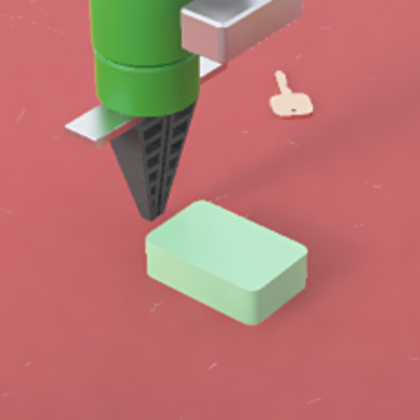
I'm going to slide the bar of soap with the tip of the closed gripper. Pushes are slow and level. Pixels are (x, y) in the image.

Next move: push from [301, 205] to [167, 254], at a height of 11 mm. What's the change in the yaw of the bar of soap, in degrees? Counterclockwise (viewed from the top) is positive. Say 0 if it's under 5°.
48
